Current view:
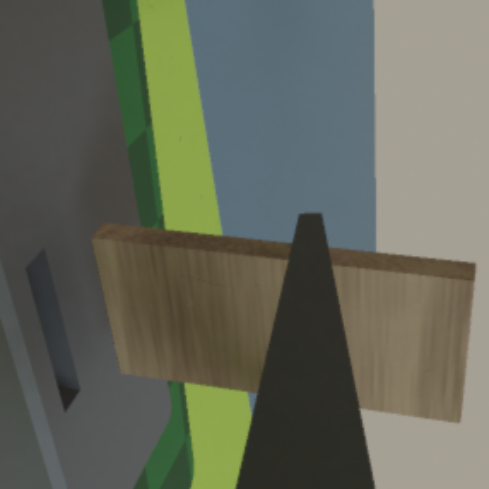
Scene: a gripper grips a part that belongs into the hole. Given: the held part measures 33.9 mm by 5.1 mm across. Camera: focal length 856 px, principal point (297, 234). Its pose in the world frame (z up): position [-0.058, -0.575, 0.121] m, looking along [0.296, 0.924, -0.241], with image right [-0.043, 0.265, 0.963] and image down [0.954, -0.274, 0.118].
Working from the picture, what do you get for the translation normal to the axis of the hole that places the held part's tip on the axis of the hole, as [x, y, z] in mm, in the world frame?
[3.4, -10.9, 0.0]
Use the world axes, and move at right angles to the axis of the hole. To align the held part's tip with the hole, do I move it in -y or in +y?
-y
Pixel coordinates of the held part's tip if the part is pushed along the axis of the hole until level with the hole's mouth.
(83, 297)
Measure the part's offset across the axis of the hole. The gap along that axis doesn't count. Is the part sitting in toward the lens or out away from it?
out
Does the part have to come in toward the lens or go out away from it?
in
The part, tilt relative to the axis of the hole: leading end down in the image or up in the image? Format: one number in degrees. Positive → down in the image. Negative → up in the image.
1.2
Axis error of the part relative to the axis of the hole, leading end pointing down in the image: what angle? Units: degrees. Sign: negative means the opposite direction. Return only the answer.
1.2
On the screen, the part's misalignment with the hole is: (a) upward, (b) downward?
(a) upward
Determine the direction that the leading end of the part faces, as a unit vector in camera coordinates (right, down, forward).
[-0.97, -0.10, 0.22]
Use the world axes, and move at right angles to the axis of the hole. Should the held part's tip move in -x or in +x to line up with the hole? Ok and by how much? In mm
+x, 3.4 mm
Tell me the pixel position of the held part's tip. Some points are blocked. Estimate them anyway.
(111, 301)
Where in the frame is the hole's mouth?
(55, 334)
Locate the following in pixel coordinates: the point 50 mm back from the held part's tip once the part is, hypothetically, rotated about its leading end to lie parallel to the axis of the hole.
(361, 339)
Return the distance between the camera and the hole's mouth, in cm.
16.8 cm
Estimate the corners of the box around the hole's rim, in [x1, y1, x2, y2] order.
[25, 246, 80, 413]
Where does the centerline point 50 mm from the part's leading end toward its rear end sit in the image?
(363, 333)
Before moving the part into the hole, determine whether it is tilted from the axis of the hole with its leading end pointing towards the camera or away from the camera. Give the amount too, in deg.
towards, 1.4°
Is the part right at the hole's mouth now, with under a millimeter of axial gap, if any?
no
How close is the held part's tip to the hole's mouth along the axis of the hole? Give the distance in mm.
6.1 mm
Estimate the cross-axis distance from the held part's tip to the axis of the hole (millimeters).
11.4 mm
